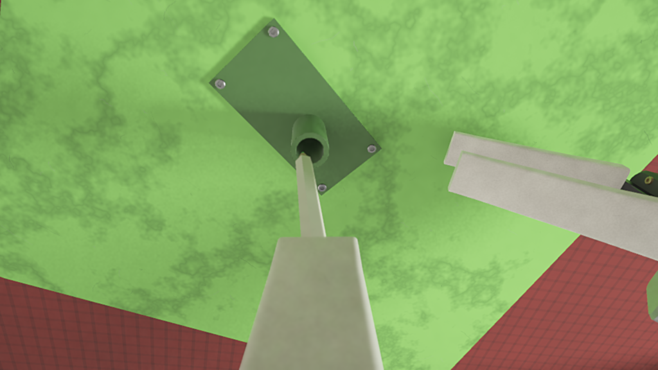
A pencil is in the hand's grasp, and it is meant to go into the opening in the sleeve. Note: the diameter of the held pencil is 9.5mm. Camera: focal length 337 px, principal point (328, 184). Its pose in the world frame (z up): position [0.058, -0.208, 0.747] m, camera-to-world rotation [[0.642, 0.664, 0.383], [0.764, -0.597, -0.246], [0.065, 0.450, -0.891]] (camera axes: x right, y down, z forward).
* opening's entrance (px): (310, 151)
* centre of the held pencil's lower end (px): (302, 152)
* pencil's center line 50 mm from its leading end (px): (307, 191)
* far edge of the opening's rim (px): (310, 163)
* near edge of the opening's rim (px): (309, 137)
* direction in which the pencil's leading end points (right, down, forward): [-0.12, -0.44, 0.89]
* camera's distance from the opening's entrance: 20.4 cm
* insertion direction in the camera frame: [-0.07, -0.45, 0.89]
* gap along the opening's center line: 3.3 mm
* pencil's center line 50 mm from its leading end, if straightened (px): (302, 192)
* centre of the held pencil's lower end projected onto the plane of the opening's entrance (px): (302, 150)
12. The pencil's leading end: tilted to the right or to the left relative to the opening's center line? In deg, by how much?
left, 3°
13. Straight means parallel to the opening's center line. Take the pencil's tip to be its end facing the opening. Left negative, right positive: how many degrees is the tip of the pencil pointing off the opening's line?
-3°
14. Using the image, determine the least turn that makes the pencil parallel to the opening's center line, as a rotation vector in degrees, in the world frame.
[3, -1, 0]
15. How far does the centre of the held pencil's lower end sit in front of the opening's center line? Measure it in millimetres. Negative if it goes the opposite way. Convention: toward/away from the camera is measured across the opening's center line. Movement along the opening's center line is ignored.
+0.3
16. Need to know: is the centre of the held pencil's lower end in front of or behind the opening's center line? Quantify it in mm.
in front, 0.3 mm
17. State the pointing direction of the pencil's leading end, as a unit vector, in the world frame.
[-0.02, -0.05, -1.00]
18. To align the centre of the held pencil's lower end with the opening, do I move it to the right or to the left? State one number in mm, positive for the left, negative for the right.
-4.4
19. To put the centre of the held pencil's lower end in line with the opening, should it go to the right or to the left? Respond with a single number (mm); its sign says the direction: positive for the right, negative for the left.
+4.4
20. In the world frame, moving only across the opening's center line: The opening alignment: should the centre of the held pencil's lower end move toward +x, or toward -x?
+x
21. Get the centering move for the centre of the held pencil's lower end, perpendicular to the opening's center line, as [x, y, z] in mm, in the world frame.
[3.1, 3.1, 0.0]
